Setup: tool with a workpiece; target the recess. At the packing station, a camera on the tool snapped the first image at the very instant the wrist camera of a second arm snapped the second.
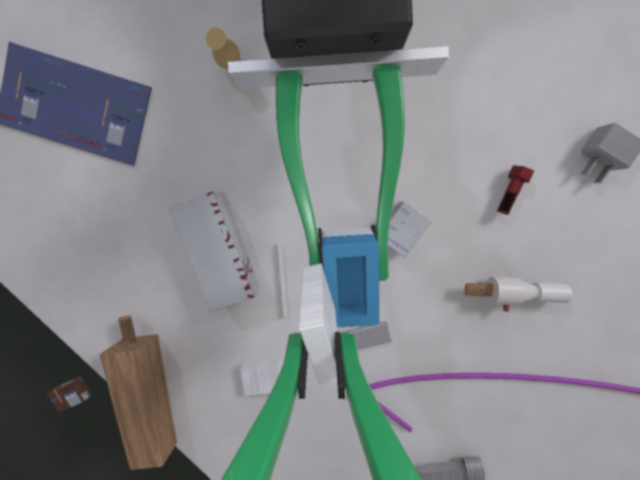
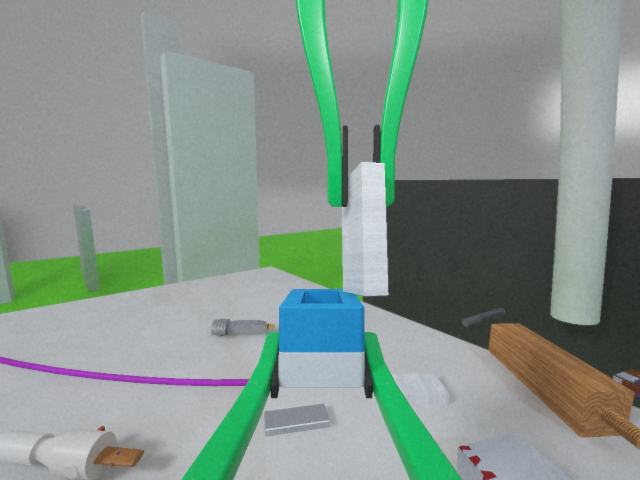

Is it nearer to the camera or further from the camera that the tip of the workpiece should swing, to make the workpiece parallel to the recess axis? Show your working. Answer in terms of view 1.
Tip at x=320, y=289
30 mm back along its center line: x=320, y=329
If it were straight, that would be at x=319, y=324
The difference has a component of 4.8 px further from the camera
At about 2.22 px/mm, that's 4.8 / 2.22 = 2.2 mm
Its rear end leans asin(2.2 / 30) = 4° that way, so its tip points nearer to the camera
So: further
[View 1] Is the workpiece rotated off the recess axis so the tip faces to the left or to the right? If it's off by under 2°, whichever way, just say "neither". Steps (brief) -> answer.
Tip at x=320, y=289
30 mm back along its center line: x=320, y=329
If it were straight, that would be at x=319, y=324
The difference has a component of 0.6 px to the right
At about 2.58 px/mm, that's 0.6 / 2.58 = 0.2 mm
Its rear end leans asin(0.2 / 30) = 0° that way
So: neither
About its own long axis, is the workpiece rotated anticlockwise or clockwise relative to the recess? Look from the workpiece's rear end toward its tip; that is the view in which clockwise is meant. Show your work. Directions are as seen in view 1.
Across its tip, its midline runs from x=311, y=291 to x=328, y=287
Matched to the recess, that would run from x=311, y=289 to x=328, y=288
So it's rolled about 11° anticlockwise
So: anticlockwise
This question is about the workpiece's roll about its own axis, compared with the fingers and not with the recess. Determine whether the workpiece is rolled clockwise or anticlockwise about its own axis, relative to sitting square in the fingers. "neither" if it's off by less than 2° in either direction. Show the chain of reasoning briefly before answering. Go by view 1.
Across its tip, its midline runs from x=311, y=291 to x=328, y=287
Square in the fingers, that would run from x=311, y=289 to x=328, y=289
So it's rolled about 15° anticlockwise
So: anticlockwise
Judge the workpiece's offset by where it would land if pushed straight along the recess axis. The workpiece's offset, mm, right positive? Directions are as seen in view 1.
-15.2 mm
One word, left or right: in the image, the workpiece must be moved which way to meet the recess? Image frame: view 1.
right
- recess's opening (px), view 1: x=352, y=287
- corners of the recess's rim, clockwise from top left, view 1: x=335, y=257, x=365, y=255, x=367, y=315, x=339, y=317
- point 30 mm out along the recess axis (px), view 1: x=359, y=322
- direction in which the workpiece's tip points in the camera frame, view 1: [-0.02, -0.40, 0.92]
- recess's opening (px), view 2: x=321, y=296
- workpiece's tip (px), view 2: x=363, y=293
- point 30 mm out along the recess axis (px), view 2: x=321, y=214
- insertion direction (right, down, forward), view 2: [0.00, 1.00, -0.02]
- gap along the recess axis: 1.1 mm
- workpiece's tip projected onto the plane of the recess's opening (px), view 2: x=363, y=296
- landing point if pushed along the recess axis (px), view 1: x=320, y=288
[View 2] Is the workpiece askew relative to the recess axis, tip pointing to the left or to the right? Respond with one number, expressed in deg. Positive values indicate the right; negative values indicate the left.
1
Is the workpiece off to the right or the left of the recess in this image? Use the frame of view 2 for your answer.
The right
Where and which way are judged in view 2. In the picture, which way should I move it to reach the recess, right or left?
left
